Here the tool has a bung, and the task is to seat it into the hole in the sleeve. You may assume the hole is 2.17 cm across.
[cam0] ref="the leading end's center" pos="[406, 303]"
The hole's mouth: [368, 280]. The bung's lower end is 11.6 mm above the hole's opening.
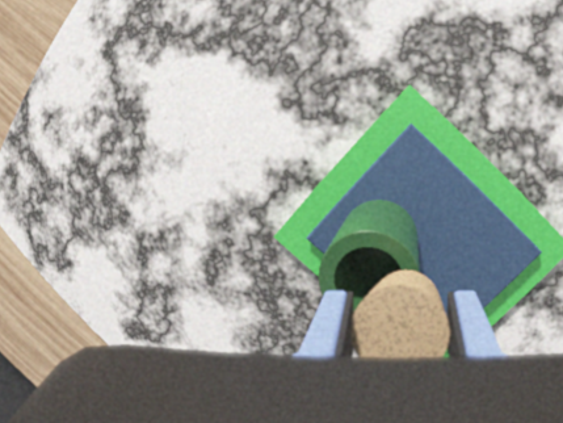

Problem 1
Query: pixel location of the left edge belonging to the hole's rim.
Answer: [334, 275]

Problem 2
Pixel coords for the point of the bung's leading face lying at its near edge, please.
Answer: [411, 270]

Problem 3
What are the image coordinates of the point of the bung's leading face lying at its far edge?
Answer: [401, 334]

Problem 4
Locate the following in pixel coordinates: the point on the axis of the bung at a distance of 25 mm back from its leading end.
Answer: [400, 328]

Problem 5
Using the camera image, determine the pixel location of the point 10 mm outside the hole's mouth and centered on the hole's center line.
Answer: [365, 292]

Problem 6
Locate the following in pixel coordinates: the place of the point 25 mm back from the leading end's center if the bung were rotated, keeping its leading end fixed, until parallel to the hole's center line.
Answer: [405, 344]

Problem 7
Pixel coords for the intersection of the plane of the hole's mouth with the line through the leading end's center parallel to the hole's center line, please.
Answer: [406, 288]

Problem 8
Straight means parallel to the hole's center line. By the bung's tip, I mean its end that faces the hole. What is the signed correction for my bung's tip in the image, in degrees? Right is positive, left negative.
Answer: -3.7°

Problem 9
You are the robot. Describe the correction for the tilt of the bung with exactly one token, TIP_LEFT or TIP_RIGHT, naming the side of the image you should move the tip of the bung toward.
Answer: TIP_LEFT

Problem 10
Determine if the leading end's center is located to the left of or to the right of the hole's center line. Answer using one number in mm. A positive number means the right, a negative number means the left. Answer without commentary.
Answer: 12.1

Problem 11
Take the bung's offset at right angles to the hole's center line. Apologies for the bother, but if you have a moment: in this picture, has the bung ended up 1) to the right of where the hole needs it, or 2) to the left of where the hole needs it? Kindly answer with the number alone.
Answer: 1

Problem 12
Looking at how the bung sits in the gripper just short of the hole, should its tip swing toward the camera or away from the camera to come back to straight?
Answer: Its tip should swing 9.3° toward the camera.

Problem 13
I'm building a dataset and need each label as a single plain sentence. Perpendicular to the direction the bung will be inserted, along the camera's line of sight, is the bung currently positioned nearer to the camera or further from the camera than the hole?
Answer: It is positioned further from the camera.

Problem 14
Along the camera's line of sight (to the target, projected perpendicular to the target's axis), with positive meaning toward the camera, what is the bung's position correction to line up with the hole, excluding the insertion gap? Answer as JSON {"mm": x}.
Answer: {"mm": 0.9}
